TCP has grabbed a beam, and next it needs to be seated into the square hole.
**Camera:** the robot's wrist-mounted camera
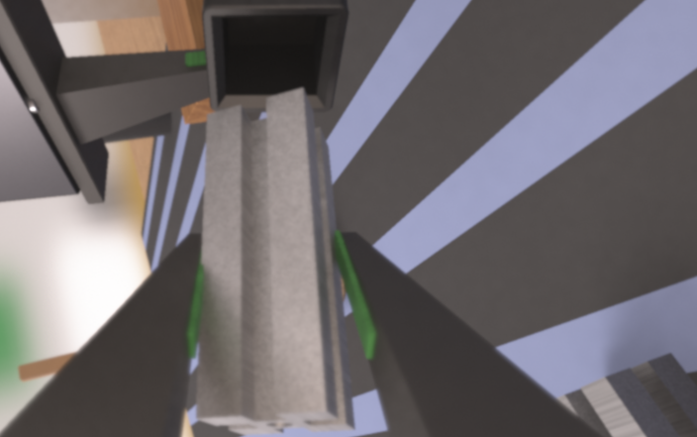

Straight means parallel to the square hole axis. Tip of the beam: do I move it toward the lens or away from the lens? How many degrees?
Away from the lens, 4°
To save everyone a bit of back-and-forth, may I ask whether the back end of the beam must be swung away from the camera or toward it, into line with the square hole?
Toward
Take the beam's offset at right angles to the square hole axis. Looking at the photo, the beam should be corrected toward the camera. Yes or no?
Yes
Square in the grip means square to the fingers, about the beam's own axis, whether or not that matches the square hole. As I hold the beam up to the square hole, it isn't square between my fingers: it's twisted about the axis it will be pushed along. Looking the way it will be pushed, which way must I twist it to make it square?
Clockwise
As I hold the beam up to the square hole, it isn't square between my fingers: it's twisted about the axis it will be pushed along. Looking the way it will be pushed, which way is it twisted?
Counterclockwise
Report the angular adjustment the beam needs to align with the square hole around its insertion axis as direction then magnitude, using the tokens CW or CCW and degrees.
CW 21
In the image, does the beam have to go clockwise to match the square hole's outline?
Yes.
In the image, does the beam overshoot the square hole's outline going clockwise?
No.
